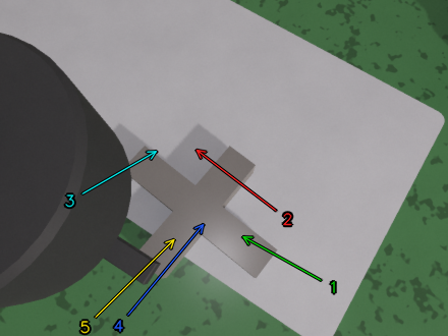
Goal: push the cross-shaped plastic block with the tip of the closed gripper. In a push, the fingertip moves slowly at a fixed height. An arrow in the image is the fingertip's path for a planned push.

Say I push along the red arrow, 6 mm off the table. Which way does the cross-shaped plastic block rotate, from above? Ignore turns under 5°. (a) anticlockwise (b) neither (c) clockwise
a
